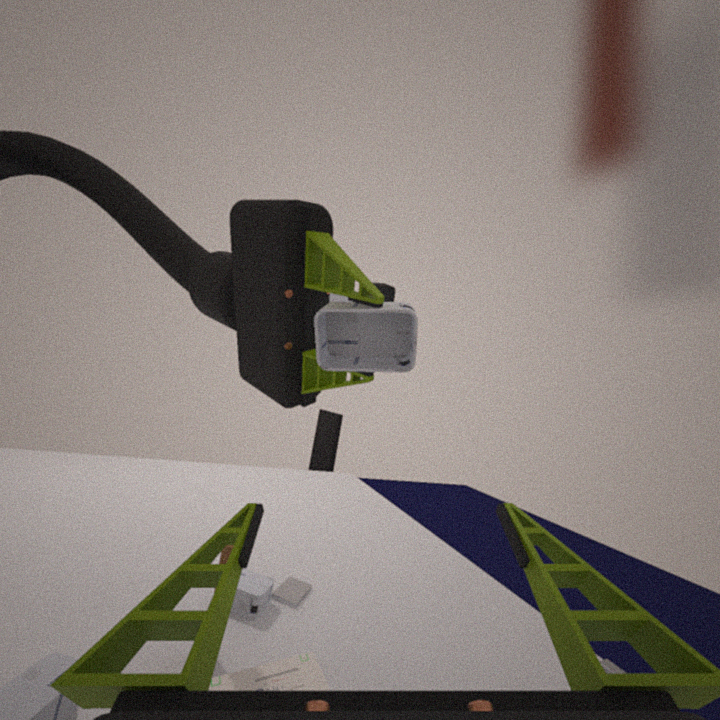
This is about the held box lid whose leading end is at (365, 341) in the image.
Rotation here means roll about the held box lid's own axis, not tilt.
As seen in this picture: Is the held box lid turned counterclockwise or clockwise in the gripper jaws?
counterclockwise
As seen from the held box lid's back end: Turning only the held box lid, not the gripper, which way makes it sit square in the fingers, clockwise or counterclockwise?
counterclockwise
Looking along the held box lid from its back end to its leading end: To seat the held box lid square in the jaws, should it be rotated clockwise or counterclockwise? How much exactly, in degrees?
counterclockwise, 6°
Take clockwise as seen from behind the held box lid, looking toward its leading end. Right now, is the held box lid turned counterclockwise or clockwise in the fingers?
clockwise
